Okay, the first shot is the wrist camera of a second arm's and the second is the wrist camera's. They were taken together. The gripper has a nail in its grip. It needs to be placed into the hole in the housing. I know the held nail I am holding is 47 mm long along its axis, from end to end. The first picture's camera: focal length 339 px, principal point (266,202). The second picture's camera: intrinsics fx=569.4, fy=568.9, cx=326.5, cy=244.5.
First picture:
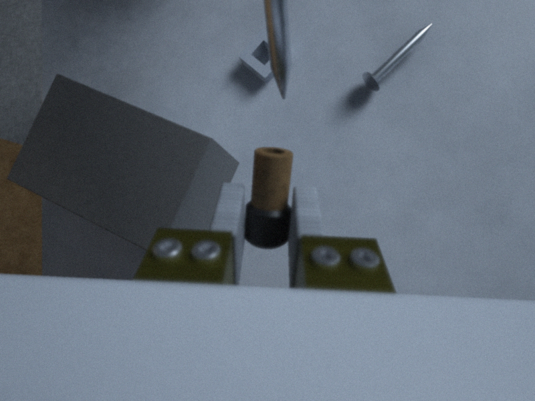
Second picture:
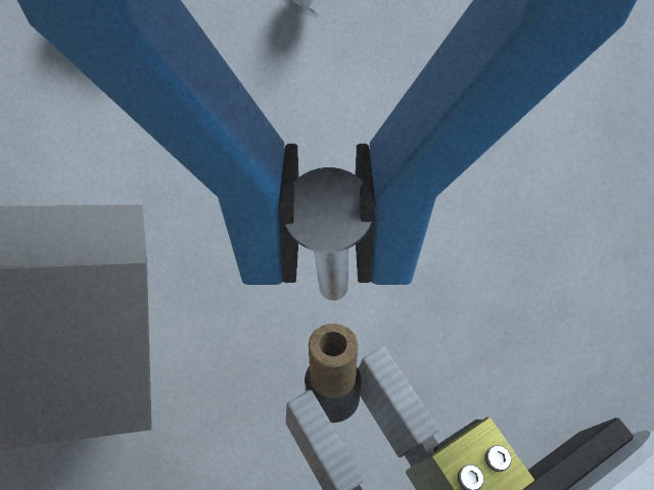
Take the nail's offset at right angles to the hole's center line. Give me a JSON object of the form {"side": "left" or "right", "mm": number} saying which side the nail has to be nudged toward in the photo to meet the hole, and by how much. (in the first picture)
{"side": "left", "mm": 2}

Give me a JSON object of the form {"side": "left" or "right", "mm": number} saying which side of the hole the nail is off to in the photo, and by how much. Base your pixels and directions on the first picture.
{"side": "right", "mm": 2}

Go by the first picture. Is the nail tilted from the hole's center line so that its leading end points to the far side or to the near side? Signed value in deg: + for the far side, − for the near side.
15

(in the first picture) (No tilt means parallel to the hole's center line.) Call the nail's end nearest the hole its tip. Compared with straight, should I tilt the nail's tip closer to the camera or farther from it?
Closer to the camera.

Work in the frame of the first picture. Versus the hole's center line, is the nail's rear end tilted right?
No

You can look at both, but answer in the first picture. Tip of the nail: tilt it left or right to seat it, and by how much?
Left by 11°

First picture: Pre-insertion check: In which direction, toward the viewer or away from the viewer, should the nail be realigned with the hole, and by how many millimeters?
Toward the viewer, 2 mm
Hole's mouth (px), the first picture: (274,151)
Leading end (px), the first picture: (284,98)
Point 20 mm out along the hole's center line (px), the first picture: (280,80)
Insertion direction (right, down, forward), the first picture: [-0.08, 0.93, 0.36]
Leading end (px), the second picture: (334,298)
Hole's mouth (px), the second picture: (333,343)
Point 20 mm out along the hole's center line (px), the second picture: (333,295)
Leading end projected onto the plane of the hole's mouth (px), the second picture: (334,334)
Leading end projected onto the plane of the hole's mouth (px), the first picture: (279,149)

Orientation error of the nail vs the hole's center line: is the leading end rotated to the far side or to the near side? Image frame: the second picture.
Far side

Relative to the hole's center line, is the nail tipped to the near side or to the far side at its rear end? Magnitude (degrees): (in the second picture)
18° to the near side
